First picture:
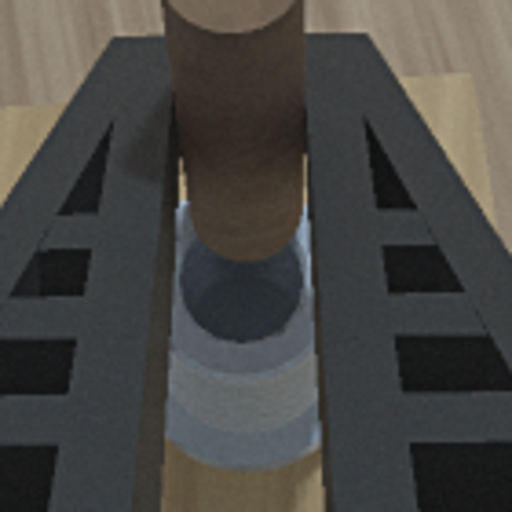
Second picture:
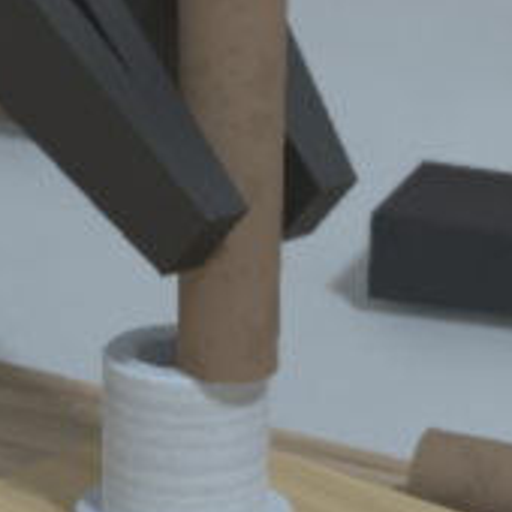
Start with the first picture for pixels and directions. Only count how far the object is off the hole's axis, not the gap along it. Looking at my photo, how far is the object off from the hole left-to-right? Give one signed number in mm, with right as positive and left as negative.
+0.7 mm
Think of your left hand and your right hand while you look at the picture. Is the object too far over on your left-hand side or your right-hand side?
It's too far over on the right-hand side.
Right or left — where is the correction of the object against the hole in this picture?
Left
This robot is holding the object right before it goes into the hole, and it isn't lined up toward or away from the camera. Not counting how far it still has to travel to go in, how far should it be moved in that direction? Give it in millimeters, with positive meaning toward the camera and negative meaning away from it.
+4.8 mm
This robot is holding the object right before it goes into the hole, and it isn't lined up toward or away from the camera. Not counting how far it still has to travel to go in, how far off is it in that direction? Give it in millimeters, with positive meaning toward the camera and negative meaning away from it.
-4.8 mm
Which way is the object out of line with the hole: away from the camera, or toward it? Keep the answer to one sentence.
It is out of line away from the camera.
